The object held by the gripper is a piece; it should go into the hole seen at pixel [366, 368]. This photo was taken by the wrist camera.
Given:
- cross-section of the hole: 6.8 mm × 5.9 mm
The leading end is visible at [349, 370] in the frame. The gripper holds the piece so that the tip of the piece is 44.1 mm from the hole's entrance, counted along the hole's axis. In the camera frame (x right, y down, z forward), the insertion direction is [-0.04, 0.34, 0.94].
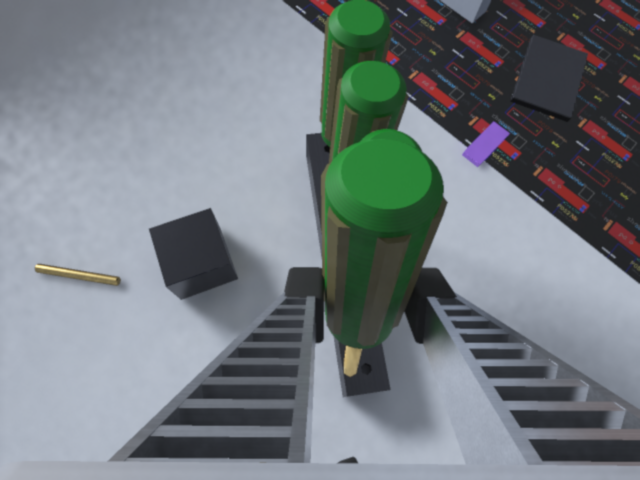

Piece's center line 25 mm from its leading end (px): [352, 354]
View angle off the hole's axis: 9°
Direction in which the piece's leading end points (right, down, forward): [0.01, 0.51, 0.86]
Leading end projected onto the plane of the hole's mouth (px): [341, 375]

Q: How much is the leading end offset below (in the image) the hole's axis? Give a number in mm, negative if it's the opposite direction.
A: 3.7

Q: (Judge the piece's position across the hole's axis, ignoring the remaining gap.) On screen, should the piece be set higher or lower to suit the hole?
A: higher

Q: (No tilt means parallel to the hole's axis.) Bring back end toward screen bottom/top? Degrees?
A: Toward screen bottom, 11°

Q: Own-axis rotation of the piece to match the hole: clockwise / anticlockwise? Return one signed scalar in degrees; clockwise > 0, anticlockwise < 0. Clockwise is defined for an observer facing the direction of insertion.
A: -9

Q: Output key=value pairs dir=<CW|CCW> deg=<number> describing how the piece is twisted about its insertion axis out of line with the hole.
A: dir=CW deg=9

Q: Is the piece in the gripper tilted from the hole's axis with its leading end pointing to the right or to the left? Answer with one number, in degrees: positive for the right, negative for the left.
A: 3

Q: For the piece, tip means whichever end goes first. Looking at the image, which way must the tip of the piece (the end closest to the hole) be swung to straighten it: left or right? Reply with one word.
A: left
